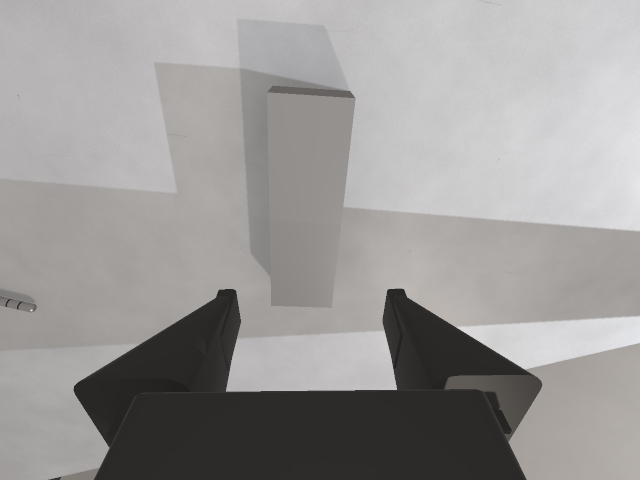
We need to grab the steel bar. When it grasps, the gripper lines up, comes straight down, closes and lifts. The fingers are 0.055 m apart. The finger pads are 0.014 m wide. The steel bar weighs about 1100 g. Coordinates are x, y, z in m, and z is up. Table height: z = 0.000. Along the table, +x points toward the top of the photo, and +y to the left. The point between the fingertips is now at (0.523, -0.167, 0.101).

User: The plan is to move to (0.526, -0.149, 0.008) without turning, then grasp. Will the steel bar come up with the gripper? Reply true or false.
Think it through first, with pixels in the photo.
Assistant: Open fingertips: (237, 198) and (326, 198)
Their height above the table: 0.008 m
Way in: a finger hits the steel bar at (336, 223).
Answer: false

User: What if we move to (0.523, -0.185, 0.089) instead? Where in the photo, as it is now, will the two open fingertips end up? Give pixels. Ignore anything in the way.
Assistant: (287, 285) and (420, 284)

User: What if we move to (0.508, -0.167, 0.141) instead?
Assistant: (219, 439) and (404, 436)

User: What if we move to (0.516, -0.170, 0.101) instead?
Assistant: (247, 320) and (387, 320)

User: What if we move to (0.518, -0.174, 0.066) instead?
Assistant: (268, 263) and (382, 262)
